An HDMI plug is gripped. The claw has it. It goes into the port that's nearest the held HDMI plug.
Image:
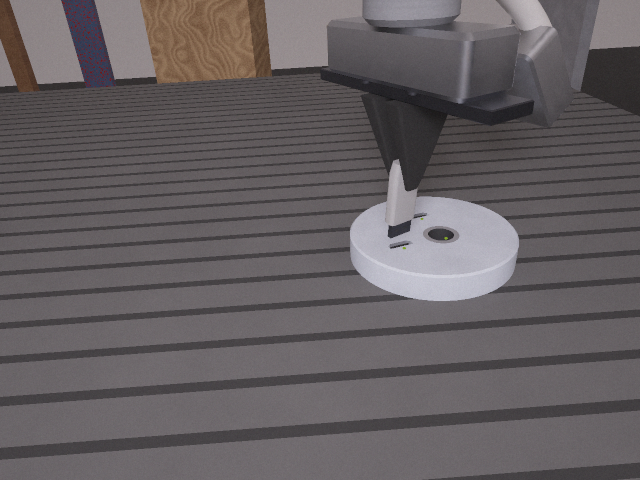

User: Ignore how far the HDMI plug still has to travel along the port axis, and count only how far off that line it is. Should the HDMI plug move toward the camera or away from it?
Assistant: toward
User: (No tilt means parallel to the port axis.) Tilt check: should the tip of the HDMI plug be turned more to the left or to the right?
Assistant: right
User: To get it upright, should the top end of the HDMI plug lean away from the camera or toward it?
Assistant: away
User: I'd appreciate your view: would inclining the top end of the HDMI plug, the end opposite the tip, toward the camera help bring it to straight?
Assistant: No
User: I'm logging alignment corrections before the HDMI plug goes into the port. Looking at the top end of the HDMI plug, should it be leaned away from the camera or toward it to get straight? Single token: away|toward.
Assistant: away
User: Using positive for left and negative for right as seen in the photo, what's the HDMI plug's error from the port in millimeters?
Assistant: +1.4 mm
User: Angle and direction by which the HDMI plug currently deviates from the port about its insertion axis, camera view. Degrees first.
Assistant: 12° counterclockwise
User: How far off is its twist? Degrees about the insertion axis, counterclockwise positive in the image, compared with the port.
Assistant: +12
